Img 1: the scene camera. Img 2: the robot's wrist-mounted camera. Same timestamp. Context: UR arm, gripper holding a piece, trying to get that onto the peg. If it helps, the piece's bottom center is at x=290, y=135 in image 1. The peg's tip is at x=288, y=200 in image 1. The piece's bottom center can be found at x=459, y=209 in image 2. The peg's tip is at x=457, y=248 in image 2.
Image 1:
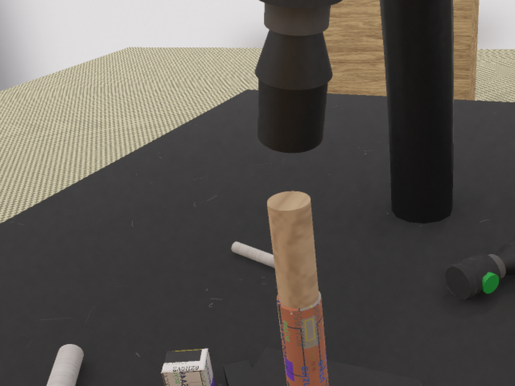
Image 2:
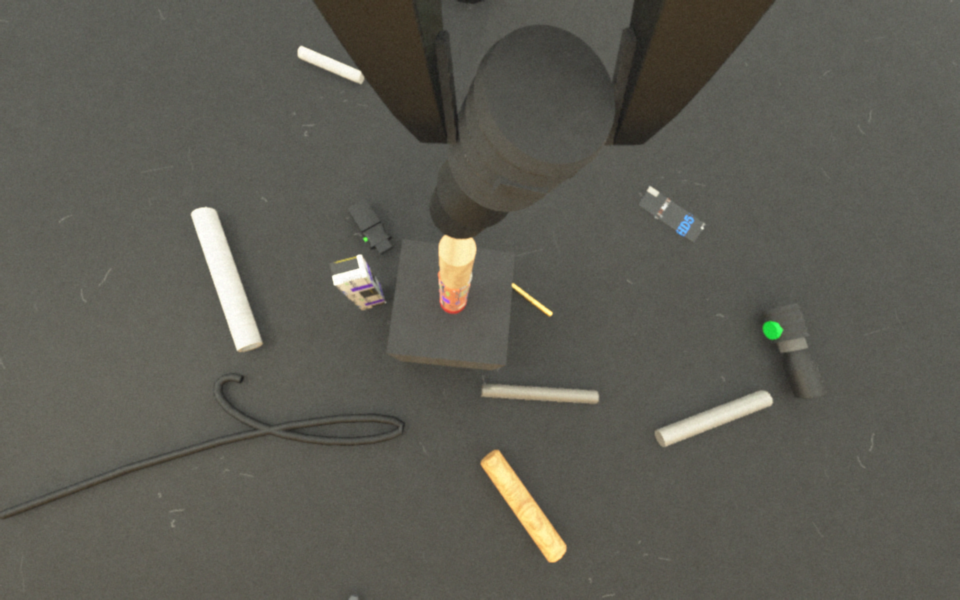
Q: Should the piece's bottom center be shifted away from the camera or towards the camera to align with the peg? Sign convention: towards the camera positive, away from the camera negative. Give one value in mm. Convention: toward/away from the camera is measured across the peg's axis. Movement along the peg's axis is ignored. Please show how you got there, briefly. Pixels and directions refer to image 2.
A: Image 2: bottom at x=459, y=209, peg at x=457, y=248
Image 1: bottom at x=290, y=135, peg at x=288, y=200
Let g be the gap along the axis, d the offset away from image 2's camera, and s the offset to the right in image 2
s ≈ -0.3 mm
In image 2 it looks 14.4 mm out along the axis: 0.33 g + 0.95 d = 14.4
In image 1 it looks 22.4 mm out along the axis: 0.9 g + 0.41 d - 0.17 s = 22.4
Solving: g = 21.3 mm, d = 7.8 mm
Answer: 7.8
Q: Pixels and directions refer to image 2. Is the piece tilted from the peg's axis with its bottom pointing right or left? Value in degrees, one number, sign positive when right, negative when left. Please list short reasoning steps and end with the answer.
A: Bottom at x=459, y=209
50 mm back along its center line: x=502, y=155
If it were straight, that would be at x=466, y=125
The difference has a component of 38.8 px right
At about 3.96 px/mm, that's 38.8 / 3.96 = 9.8 mm
Its top leans asin(9.8 / 50) = 11° that way, so its bottom points left
Answer: -11
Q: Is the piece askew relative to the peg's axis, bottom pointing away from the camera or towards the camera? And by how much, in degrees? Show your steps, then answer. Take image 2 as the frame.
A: Bottom at x=459, y=209
50 mm back along its center line: x=502, y=155
If it were straight, that would be at x=466, y=125
The difference has a component of 23.1 px towards the camera
At about 3.55 px/mm, that's 23.1 / 3.55 = 6.5 mm
Its top leans asin(6.5 / 50) = 7° that way, so its bottom points away from the camera
Answer: away, 7°
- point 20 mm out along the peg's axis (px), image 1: x=283, y=147
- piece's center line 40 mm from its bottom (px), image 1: x=296, y=24
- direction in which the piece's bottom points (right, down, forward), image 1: [-0.02, 0.80, 0.60]
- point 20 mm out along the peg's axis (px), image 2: x=458, y=230
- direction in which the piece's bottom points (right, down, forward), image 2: [-0.26, 0.06, 0.96]
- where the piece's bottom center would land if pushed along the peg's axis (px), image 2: x=458, y=230
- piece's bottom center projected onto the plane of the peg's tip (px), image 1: x=295, y=191
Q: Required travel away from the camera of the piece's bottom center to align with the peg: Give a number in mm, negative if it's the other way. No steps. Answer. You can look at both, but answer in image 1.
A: -7.4
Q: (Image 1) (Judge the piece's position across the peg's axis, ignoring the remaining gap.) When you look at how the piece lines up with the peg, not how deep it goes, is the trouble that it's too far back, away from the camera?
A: Yes
